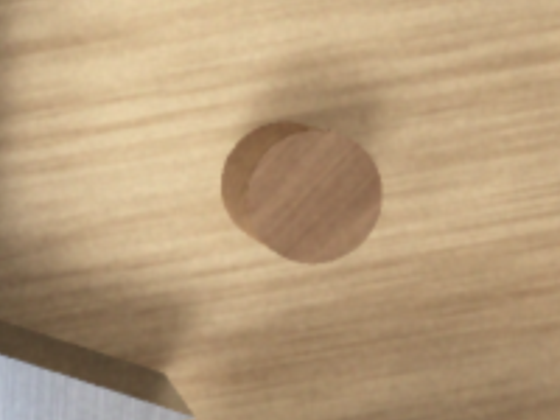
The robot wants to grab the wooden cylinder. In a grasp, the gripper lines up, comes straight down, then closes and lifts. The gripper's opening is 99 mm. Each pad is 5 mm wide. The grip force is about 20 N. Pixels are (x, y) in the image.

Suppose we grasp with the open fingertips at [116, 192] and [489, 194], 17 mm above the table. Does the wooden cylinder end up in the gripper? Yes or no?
Yes
